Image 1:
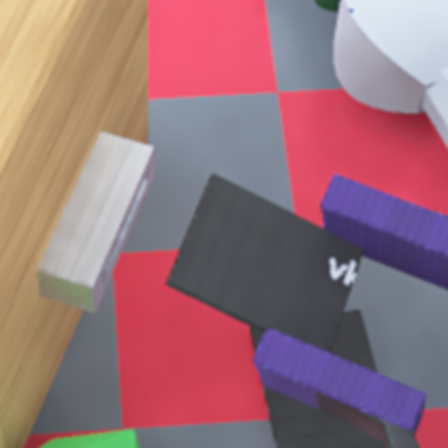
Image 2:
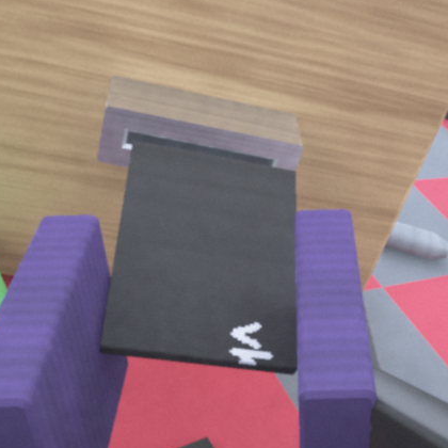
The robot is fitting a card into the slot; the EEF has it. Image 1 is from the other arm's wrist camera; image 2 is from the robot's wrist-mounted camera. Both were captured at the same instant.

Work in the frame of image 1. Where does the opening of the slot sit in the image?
(124, 228)
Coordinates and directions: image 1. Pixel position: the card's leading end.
(188, 227)
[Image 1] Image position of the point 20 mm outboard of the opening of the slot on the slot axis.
(226, 260)
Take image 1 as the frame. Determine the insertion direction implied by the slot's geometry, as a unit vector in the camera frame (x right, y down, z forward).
[-0.94, -0.28, 0.17]
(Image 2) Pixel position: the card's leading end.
(215, 159)
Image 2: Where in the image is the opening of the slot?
(201, 153)
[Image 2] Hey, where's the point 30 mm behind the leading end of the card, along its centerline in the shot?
(202, 346)
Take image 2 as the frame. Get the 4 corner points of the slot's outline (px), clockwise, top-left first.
(128, 132), (274, 161), (270, 173), (125, 145)
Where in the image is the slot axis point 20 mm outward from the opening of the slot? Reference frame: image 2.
(203, 227)
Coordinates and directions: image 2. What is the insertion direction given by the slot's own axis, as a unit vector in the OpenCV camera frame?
[-0.12, -0.60, 0.79]
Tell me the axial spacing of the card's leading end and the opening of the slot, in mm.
12 mm
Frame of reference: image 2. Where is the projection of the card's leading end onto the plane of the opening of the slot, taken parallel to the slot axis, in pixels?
(213, 118)
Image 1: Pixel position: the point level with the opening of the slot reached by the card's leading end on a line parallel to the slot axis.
(125, 207)
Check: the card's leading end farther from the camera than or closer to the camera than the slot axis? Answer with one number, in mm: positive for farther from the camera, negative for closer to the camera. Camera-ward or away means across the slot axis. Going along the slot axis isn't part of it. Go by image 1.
-6
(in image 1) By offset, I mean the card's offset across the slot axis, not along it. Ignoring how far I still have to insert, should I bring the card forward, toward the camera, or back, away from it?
I should bring it back.
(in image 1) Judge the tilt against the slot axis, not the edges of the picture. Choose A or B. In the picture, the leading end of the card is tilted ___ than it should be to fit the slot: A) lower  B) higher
B
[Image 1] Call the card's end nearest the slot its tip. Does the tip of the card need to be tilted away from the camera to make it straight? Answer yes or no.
yes
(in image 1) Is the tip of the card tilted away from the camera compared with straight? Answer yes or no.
no
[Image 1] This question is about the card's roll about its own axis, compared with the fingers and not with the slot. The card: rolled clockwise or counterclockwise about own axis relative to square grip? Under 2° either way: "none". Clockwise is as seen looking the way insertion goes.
clockwise
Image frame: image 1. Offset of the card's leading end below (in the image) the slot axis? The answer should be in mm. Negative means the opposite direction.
-4
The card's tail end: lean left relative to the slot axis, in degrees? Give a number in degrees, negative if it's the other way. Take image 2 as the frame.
5
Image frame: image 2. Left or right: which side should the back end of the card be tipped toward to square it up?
Right
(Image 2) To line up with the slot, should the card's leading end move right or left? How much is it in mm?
left, 2 mm
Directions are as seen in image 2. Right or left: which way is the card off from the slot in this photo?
It's off to the right.
